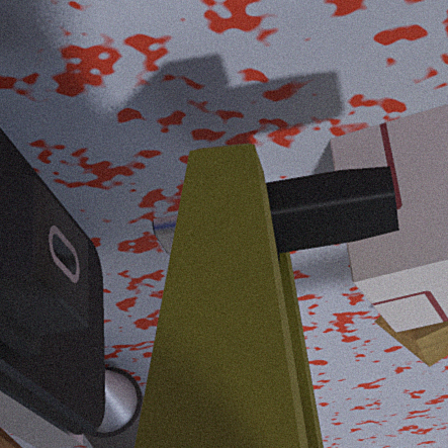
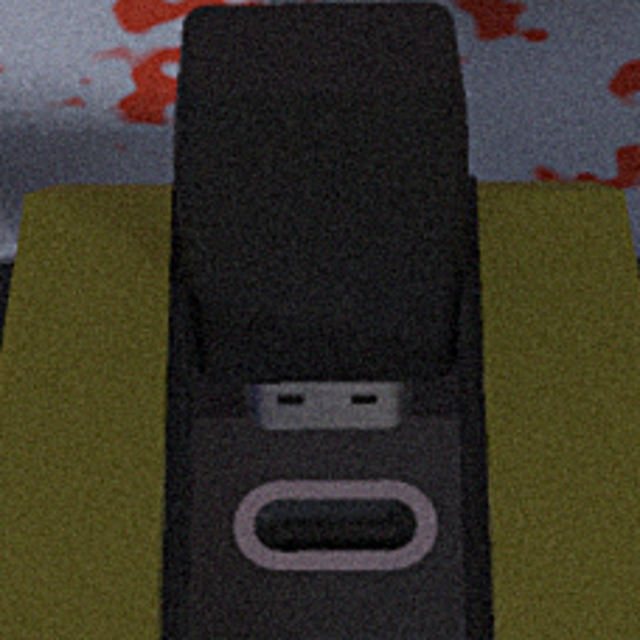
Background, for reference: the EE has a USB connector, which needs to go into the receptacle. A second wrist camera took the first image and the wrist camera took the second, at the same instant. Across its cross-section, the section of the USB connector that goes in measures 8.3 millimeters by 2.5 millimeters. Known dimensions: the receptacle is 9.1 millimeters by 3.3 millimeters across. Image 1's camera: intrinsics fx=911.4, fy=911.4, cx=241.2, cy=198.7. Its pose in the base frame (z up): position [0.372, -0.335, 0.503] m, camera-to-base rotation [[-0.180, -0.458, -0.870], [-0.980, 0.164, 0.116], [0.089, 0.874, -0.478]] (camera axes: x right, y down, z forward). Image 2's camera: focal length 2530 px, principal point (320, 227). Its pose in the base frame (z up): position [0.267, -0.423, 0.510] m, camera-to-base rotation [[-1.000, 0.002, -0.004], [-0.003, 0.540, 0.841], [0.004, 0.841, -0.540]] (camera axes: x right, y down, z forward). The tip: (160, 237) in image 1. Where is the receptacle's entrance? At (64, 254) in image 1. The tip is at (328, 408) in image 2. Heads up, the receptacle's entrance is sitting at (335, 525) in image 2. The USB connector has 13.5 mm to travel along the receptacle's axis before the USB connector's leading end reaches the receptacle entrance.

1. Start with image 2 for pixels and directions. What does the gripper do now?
It's lined up and straight, so slide it straight in.
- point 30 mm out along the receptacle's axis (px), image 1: (284, 217)
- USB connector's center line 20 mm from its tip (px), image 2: (322, 194)
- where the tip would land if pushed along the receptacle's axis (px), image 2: (330, 525)
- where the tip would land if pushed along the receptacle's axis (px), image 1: (63, 254)

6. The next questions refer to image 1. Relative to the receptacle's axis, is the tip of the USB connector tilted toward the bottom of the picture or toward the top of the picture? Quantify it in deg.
0°
